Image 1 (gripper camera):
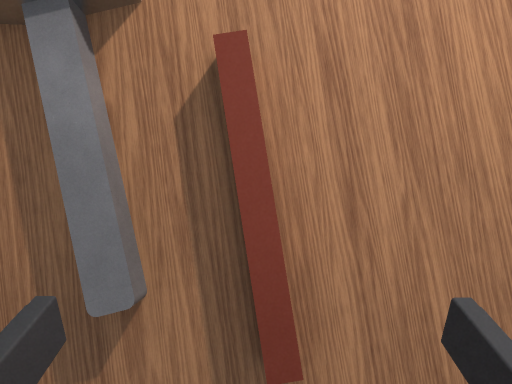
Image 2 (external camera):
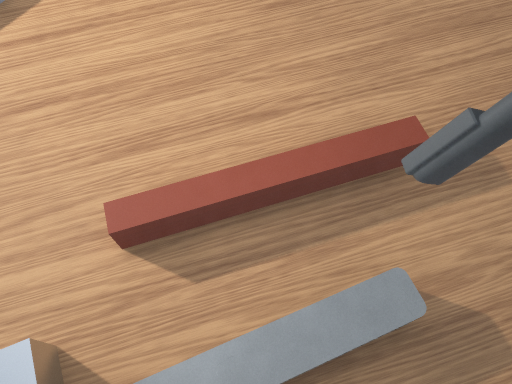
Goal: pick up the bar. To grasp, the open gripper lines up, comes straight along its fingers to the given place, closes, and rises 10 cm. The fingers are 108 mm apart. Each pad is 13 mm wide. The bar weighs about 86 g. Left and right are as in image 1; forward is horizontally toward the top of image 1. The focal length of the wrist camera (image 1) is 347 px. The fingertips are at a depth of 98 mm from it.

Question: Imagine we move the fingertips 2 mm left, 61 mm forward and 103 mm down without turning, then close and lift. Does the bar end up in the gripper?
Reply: Yes

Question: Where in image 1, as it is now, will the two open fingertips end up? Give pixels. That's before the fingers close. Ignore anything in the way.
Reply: [159, 160] and [342, 161]

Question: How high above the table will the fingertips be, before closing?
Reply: 12 mm

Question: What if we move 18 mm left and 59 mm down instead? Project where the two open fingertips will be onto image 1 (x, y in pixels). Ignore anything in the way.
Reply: [95, 279] and [333, 280]

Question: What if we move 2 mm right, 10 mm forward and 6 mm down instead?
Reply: [81, 278] and [438, 279]
